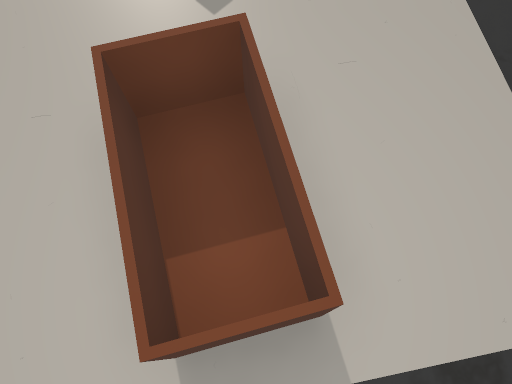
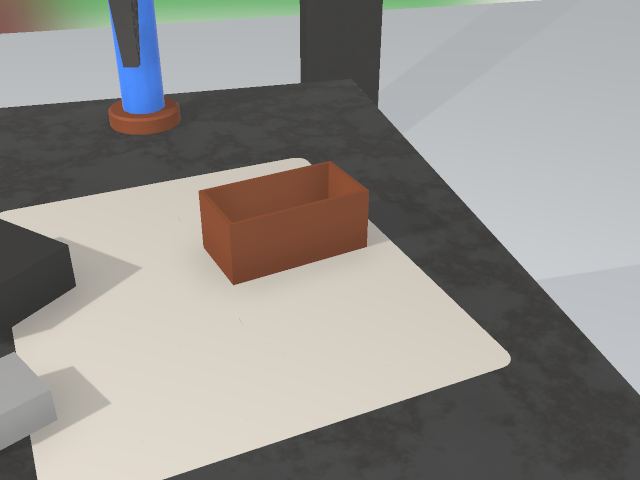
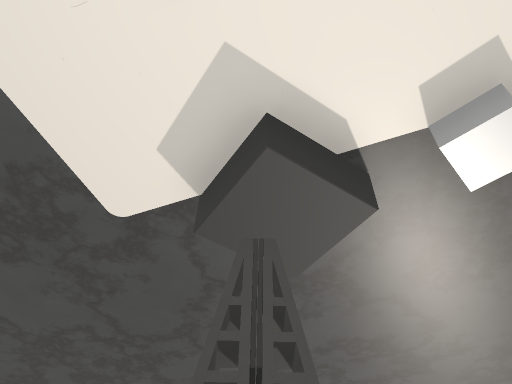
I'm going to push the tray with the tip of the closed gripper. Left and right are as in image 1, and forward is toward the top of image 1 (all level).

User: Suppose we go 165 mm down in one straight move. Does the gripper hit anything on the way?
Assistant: No.
